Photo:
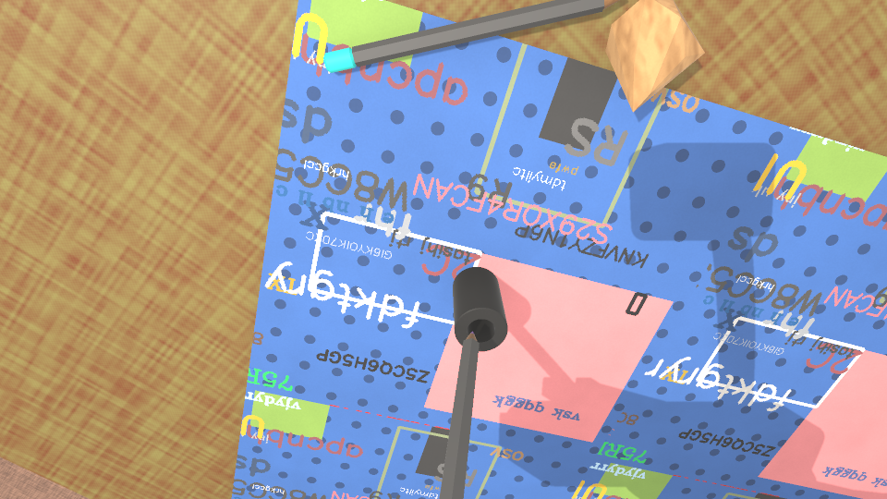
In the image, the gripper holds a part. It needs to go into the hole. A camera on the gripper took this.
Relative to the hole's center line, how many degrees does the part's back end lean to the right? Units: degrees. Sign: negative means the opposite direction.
-8

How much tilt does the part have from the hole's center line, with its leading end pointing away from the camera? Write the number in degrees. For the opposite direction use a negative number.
1

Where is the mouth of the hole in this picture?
(481, 330)

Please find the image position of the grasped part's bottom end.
(472, 332)

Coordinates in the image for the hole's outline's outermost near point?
(479, 319)

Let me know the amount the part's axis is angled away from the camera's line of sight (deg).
36 degrees

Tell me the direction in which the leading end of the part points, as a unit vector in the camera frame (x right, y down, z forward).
[0.13, -0.43, 0.89]

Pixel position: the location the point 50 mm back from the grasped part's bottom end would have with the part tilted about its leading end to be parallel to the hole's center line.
(481, 422)

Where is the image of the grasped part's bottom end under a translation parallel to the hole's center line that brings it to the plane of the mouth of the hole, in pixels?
(472, 330)

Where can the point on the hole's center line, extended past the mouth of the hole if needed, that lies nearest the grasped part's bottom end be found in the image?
(481, 332)
